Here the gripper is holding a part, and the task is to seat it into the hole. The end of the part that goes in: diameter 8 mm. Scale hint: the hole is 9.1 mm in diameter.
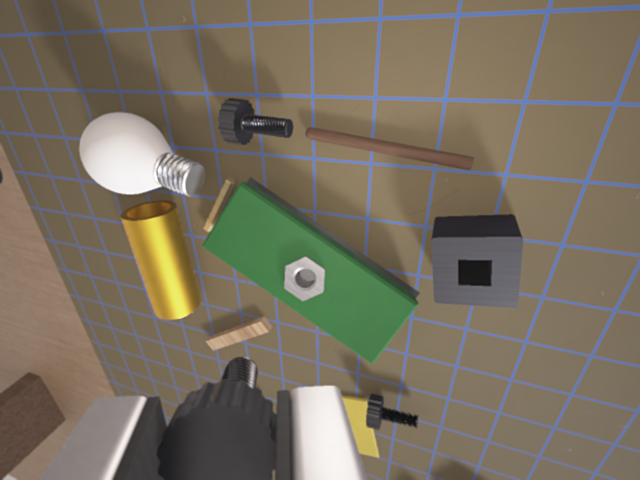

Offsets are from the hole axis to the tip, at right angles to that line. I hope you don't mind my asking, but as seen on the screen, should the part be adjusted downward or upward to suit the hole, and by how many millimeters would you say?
Upward, 5 mm
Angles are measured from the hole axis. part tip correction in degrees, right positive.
12
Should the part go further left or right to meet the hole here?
right
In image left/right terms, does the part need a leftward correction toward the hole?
No
